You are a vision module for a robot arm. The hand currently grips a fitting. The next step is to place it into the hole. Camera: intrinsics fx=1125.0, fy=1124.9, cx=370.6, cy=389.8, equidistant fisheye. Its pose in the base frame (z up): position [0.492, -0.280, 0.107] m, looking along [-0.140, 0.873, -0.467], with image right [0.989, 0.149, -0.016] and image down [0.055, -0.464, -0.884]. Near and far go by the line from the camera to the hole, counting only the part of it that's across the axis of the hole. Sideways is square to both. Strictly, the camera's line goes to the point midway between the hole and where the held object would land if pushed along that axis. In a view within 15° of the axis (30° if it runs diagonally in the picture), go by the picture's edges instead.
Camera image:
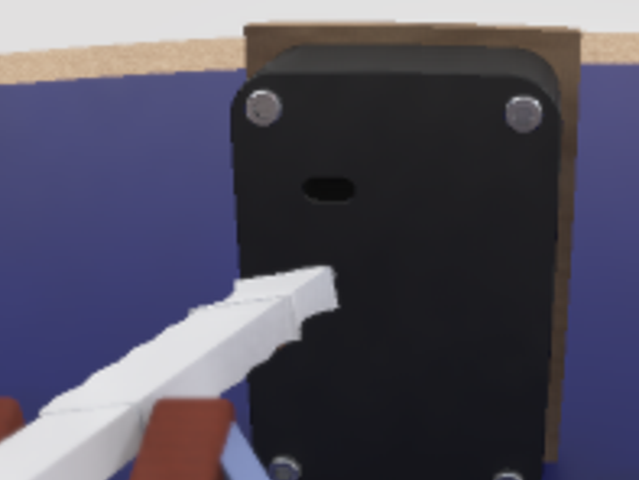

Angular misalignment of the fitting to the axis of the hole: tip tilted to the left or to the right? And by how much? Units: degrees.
Right, 10 deg
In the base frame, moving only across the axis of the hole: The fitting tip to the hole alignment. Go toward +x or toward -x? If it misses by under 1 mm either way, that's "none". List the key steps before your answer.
Move to the right ≈ -3.8 mm, along [0.87, 0.00, -0.49]
Move further from the camera ≈ -2.3 mm, along [-0.49, 0.00, -0.87]
x: -3.8 × 0.87 + -2.3 × -0.49 = -2.2 mm
Final answer: -x
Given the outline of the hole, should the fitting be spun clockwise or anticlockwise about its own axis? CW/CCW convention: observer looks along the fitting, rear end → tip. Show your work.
Across its tip, its midline runs from (309, 266) to (313, 286)
Matched to the hole, that would run from (311, 266) to (311, 286)
So it's rolled about 12° anticlockwise
Final answer: Clockwise
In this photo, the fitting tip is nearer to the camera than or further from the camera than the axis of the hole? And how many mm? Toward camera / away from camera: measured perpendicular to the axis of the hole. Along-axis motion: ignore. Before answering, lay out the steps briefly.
Tip at (311, 276), hole at (328, 189)
Gap along the axis ≈ 24.4 mm
Pushed straight in, it lands at (344, 215)
Its miss has a component of 14.3 px further from the camera
Scale that way ≈ 6.33 px/mm
Offset = 14.3 / 6.33 = 2.3 mm
Final answer: Further, 2.3 mm
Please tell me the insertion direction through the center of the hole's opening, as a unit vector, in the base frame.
[0.00, 1.00, 0.00]
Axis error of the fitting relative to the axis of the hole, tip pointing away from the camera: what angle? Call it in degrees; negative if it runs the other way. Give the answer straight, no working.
5
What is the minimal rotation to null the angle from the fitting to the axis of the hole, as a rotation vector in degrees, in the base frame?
[9, 0, 6]
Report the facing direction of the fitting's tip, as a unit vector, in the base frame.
[0.11, 0.98, -0.16]
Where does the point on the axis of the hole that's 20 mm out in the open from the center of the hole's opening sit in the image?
(300, 236)
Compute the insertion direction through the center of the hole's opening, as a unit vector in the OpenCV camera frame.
[0.15, -0.46, 0.87]
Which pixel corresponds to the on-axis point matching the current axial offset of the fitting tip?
(293, 247)
